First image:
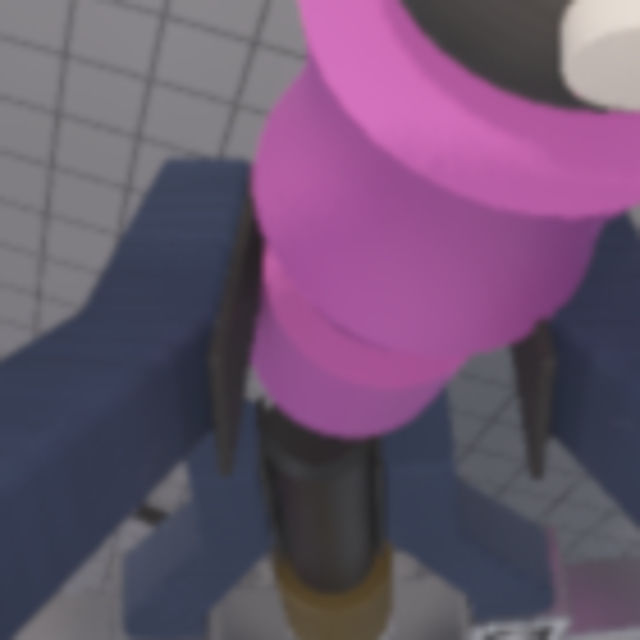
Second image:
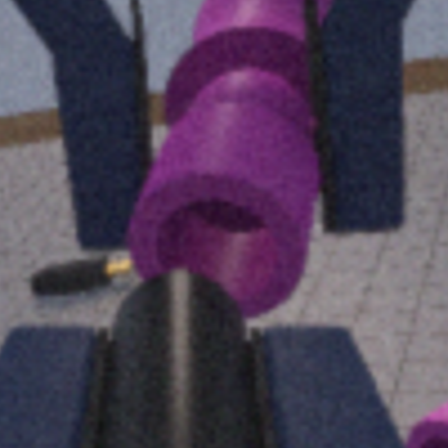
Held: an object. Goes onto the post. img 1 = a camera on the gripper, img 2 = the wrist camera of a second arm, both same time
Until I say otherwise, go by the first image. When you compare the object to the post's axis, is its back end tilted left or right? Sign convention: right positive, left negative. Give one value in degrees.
+10
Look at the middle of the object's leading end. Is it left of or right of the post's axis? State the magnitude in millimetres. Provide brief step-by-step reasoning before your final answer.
Leading end at (348, 337), post at (316, 425)
Gap along the axis ≈ 19.7 mm
Pushed straight on, it lands at (353, 425)
Its miss has a component of 36.3 px right
Scale that way ≈ 8.65 px/mm
Offset = 36.3 / 8.65 = 4.2 mm
So: Right, 4.2 mm
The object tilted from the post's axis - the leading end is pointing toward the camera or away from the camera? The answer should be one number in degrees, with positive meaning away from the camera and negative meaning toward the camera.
+13
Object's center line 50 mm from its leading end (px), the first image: (485, 85)
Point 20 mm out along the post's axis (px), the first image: (307, 336)
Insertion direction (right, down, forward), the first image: [-0.02, 0.59, 0.80]
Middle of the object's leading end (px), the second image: (216, 251)
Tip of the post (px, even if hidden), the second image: (179, 327)
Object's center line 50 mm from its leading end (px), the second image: (268, 68)
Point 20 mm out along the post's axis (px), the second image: (179, 253)
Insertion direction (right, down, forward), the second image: [0.00, 0.45, -0.89]
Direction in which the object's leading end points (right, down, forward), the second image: [-0.18, 0.63, -0.76]
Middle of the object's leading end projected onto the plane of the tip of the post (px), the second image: (221, 324)
